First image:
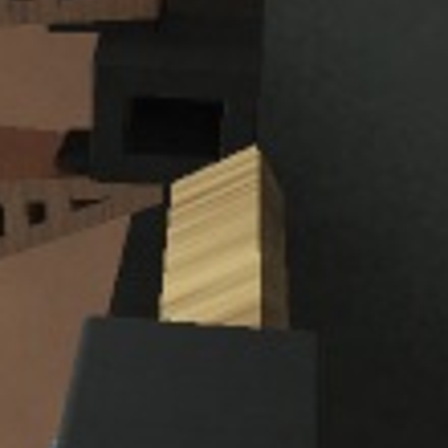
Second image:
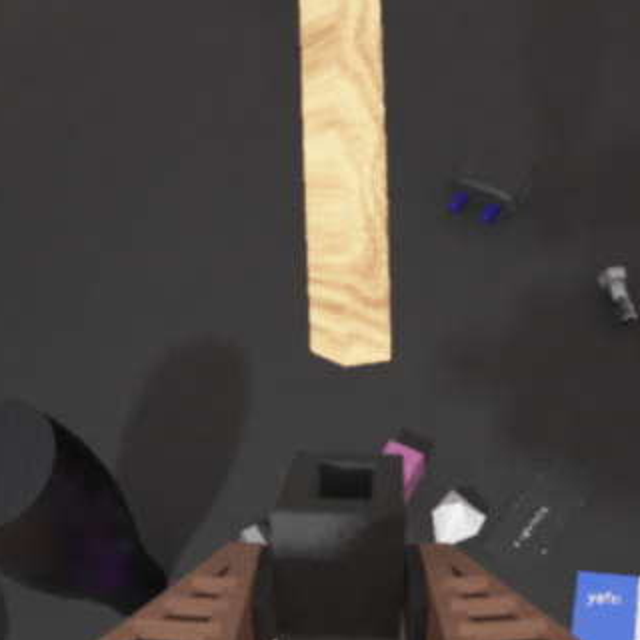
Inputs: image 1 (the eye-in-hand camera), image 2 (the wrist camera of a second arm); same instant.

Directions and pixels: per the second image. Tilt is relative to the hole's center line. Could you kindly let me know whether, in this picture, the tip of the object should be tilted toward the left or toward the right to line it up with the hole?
The tip should be tilted toward the left.
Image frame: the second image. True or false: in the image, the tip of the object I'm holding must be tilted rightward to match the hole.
False
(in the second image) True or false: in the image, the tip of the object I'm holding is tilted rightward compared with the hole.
True
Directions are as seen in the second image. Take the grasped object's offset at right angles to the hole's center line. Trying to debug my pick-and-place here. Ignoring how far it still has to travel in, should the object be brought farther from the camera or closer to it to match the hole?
Closer
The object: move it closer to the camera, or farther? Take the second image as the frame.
Closer
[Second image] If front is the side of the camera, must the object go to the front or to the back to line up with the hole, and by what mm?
To the front, 7.2 mm.
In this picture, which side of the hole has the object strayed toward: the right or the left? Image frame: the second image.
It has strayed toward the right.
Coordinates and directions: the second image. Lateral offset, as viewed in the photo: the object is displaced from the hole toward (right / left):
Right
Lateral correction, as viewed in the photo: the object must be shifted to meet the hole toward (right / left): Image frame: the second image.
Left
